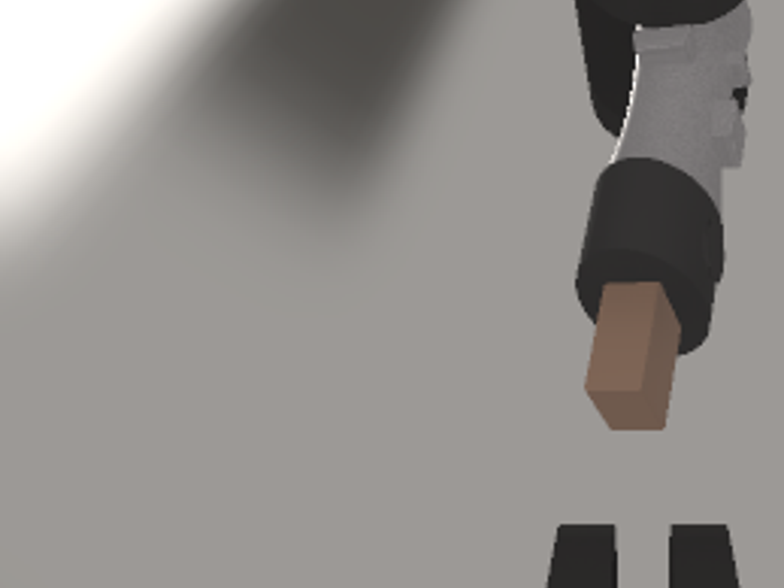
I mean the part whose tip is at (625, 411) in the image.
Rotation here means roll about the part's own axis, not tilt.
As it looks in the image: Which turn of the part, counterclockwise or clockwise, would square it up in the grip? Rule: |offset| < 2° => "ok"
Clockwise

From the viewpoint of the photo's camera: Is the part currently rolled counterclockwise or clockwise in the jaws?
Counterclockwise

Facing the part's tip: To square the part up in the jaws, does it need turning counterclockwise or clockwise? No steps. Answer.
Clockwise

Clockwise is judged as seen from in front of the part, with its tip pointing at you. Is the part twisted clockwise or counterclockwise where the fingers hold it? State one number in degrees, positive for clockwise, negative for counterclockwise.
-15
